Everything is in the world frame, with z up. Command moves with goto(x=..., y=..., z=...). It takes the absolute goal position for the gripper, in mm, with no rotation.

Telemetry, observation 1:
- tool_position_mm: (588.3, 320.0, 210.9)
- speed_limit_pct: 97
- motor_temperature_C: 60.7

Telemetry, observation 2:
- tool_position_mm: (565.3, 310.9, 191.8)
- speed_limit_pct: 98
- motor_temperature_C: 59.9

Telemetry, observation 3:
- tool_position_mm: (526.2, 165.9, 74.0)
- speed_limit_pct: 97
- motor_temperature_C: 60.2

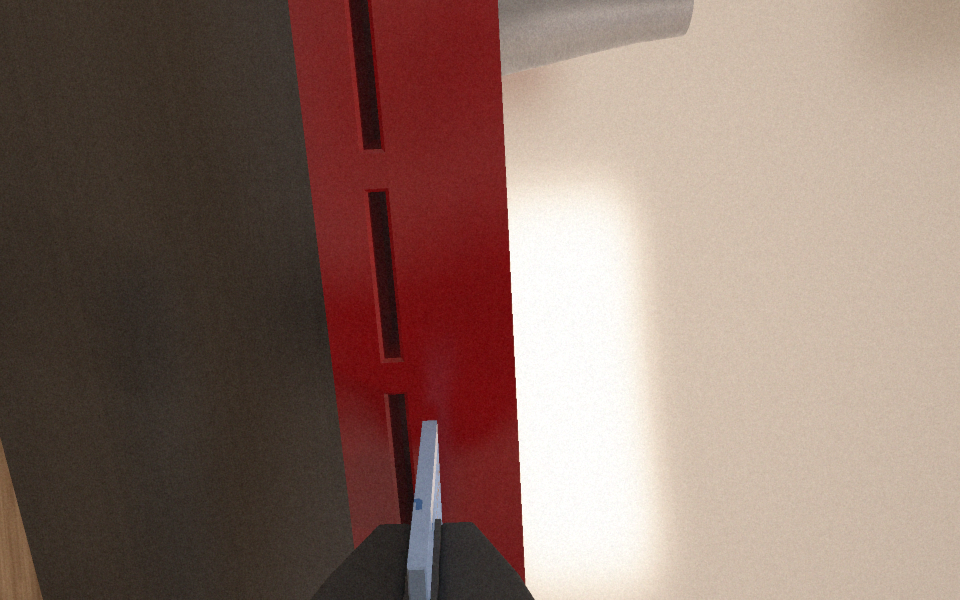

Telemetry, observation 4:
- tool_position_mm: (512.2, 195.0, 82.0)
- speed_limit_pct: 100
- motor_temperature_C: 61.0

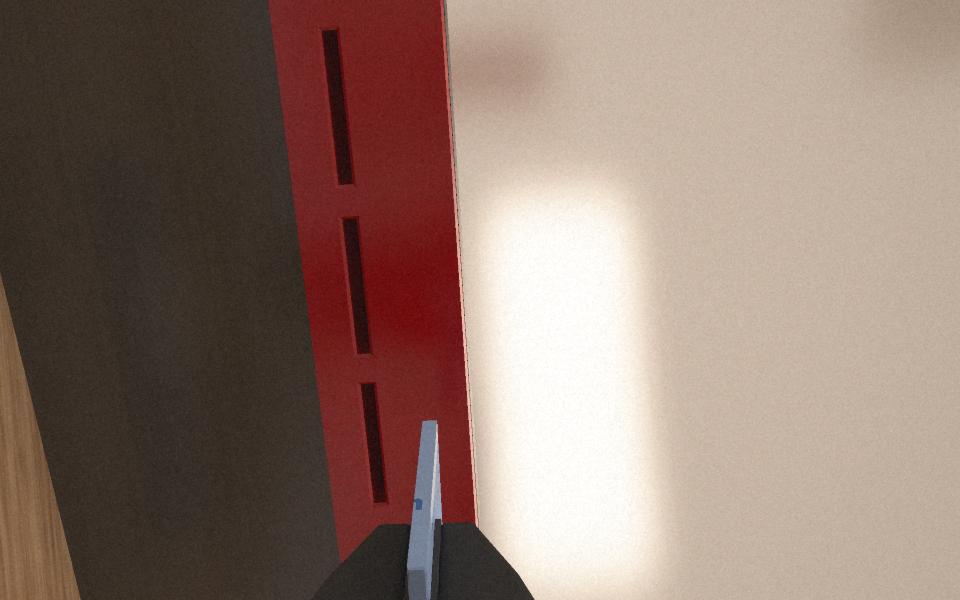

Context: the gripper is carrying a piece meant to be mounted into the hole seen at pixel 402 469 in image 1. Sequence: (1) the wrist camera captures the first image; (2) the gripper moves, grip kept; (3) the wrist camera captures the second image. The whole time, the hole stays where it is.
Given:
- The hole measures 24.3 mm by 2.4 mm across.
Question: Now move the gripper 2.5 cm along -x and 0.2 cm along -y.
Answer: goto(x=487.2, y=193.0, z=82.0)
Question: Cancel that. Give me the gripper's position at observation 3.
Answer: (526.2, 165.9, 74.0)
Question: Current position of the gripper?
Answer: (512.2, 195.0, 82.0)
